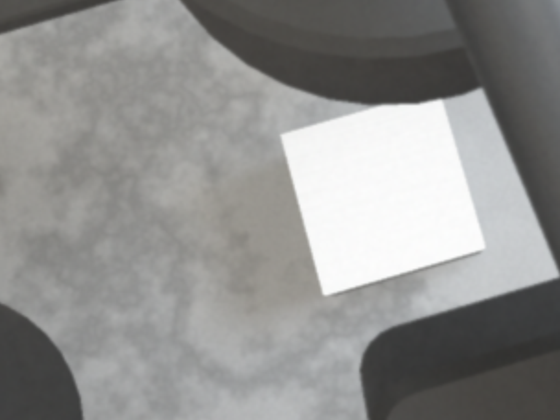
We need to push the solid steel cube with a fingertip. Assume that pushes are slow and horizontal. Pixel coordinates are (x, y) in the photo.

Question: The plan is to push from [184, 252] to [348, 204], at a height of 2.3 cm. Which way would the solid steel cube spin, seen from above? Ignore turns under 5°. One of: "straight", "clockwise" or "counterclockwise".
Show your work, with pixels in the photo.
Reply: In the photo, it goes mostly right.
The center of mass is at [384, 197].
The push's line passes through the center of mass.
Pushing right, through the center of mass, slides it with almost no turn.
Answer: straight
